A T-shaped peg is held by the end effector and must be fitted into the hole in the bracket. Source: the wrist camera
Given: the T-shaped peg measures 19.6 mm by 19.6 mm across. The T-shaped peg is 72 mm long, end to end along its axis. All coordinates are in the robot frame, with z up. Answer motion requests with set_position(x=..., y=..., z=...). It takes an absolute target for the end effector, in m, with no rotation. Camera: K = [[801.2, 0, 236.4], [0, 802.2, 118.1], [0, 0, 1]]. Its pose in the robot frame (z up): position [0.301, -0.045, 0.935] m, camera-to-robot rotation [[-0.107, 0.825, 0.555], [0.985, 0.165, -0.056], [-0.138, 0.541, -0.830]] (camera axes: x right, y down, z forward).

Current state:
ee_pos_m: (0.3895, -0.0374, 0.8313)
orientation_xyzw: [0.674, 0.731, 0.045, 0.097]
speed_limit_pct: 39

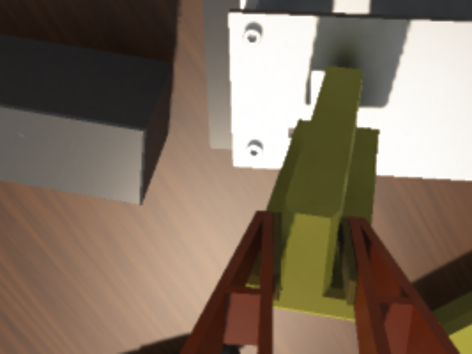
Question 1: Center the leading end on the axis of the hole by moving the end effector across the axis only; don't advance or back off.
set_position(x=0.3927, y=-0.0400, z=0.8313)

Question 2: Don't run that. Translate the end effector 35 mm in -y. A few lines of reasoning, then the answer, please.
Now at (0.3895, -0.0374, 0.8313)
Move by (0.0000, -0.0350, 0.0000)
x: 0.3895 + 0.0000 = 0.3895
y: -0.0374 - 0.0350 = -0.0724
z: 0.8313 + 0.0000 = 0.8313
So: set_position(x=0.3895, y=-0.0724, z=0.8313)
